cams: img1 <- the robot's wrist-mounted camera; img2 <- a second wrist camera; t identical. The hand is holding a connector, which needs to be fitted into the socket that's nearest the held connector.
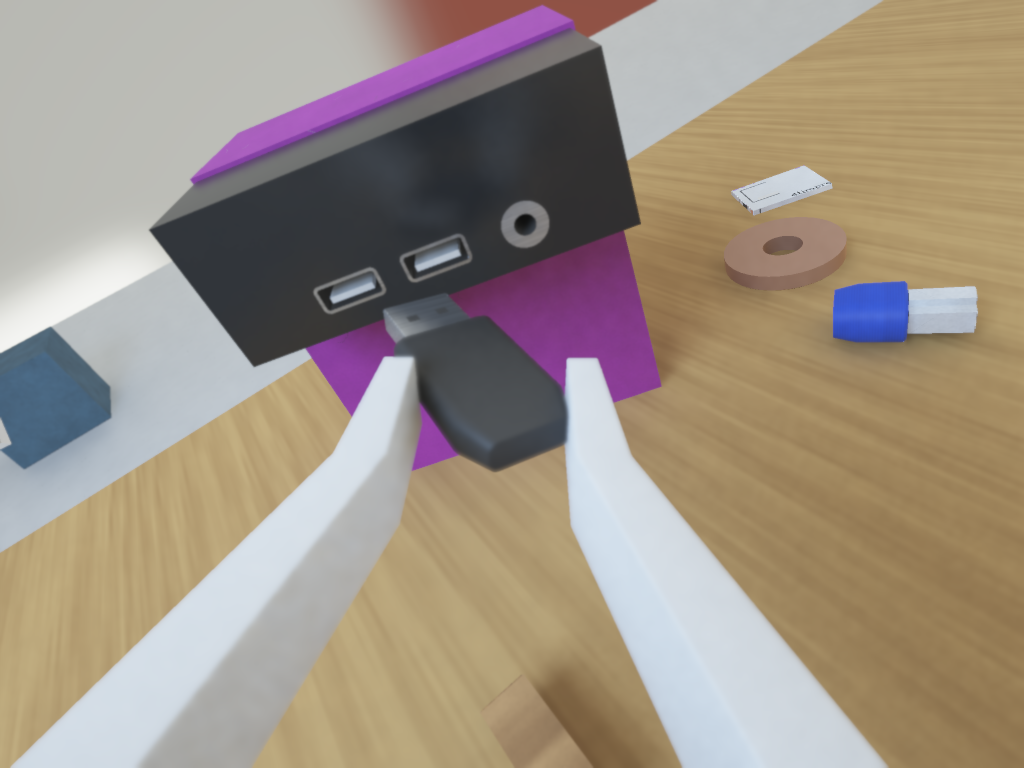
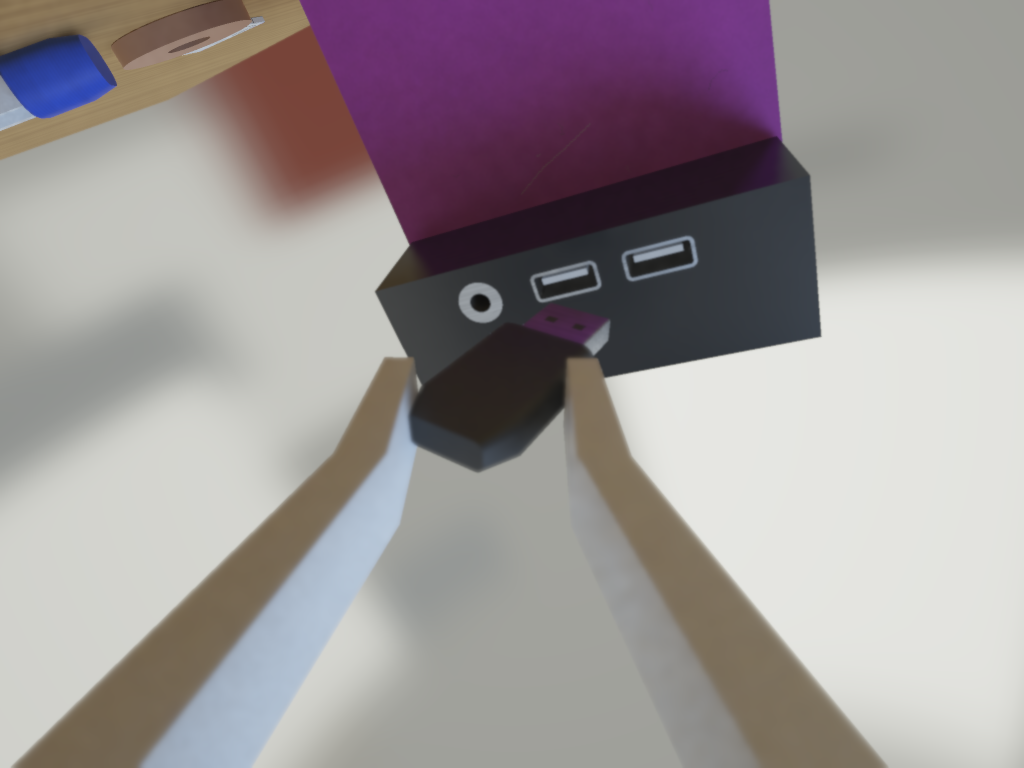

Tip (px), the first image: (416, 311)
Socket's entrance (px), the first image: (436, 258)
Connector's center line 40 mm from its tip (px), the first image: (531, 443)
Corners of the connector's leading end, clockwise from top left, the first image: (382, 308), (445, 292), (447, 313), (386, 330)
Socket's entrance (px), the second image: (565, 282)
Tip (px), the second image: (579, 321)
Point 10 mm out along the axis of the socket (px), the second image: (561, 304)
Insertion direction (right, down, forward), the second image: [0.15, -0.57, 0.80]
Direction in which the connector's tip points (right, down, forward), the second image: [0.53, -0.48, 0.70]
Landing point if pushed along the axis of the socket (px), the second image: (584, 276)
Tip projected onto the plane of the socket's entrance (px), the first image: (417, 266)
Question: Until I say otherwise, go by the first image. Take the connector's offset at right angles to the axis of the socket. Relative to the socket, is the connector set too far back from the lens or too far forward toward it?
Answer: Too far back from the lens, 1.9 mm.
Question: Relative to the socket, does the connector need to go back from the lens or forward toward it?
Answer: Forward toward the lens, 1.9 mm.
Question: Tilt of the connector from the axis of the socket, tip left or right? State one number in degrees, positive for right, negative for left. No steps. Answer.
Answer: -23
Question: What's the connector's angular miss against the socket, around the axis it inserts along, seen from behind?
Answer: 19 degrees clockwise
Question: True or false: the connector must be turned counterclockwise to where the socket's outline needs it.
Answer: True
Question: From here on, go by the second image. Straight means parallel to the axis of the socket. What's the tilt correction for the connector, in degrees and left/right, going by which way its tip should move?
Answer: 23° left
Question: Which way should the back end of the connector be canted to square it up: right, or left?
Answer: It should be canted right.
